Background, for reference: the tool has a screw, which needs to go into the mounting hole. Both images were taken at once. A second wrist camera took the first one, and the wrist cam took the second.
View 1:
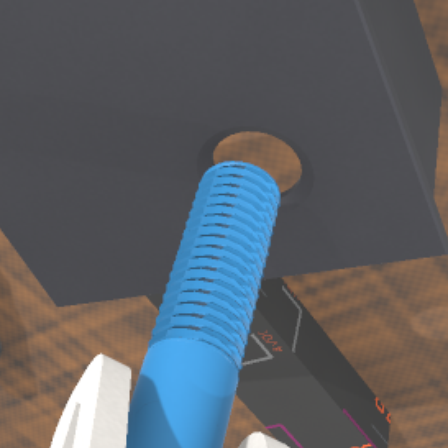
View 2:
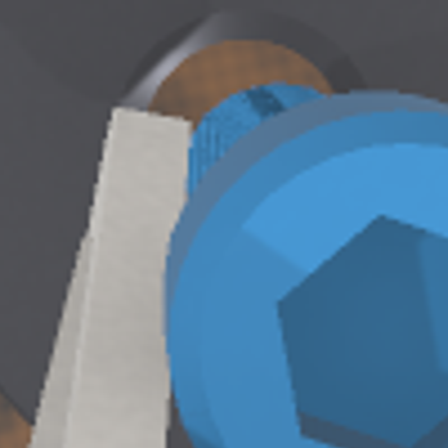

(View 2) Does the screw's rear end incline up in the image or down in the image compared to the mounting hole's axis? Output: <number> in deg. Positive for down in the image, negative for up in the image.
-1

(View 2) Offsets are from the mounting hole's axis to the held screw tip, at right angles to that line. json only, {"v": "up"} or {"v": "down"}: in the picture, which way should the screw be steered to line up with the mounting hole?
{"v": "up"}

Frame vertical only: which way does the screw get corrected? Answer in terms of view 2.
Toward the top
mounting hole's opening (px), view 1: (254, 173)
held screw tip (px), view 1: (240, 190)
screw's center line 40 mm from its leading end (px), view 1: (176, 424)
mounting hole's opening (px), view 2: (246, 143)
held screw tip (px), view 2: (276, 174)
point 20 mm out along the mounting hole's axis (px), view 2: (269, 180)
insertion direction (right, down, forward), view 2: [-0.10, -0.16, 0.98]
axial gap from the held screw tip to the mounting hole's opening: 6 mm
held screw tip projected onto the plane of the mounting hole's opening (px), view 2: (269, 163)
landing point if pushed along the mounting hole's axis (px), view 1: (248, 163)
